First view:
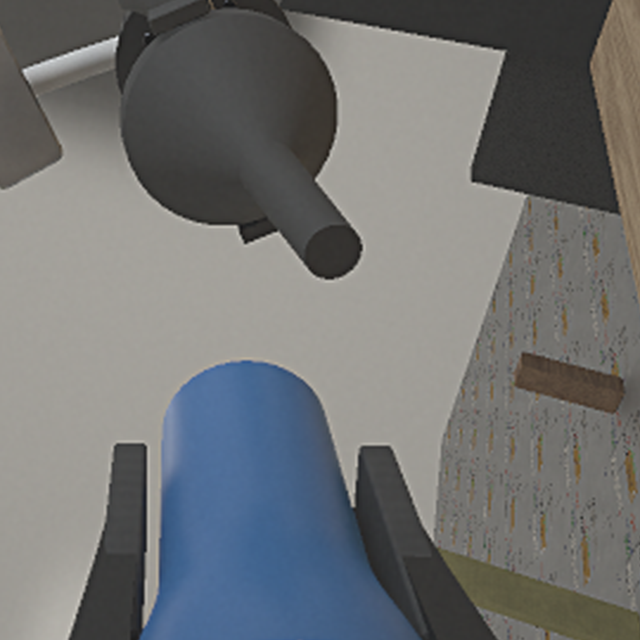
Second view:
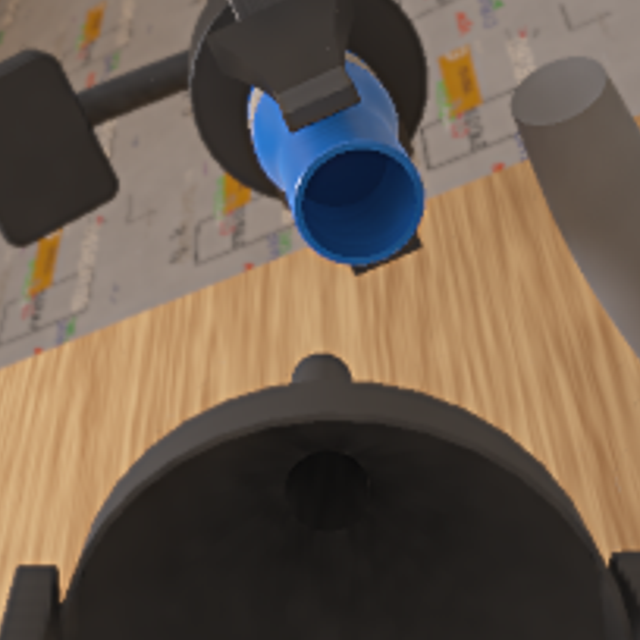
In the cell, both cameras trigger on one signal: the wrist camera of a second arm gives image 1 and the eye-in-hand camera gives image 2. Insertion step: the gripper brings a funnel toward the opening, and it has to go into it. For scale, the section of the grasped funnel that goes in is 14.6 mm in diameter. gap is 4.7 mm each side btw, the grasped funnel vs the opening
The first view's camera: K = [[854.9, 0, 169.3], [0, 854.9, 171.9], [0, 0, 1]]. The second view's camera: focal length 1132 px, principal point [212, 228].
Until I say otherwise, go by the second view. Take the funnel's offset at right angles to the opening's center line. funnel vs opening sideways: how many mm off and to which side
18.5 mm, left
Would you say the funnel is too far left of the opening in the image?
Yes
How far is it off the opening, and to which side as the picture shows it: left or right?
18.5 mm to the left
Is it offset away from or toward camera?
Away
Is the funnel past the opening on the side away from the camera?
Yes
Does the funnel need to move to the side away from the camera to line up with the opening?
No
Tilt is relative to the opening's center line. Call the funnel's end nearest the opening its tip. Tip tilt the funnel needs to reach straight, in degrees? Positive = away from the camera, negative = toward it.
-9.4°
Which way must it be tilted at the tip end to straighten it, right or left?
left
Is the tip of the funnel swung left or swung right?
It's swung right.
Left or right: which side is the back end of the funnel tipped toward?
Left
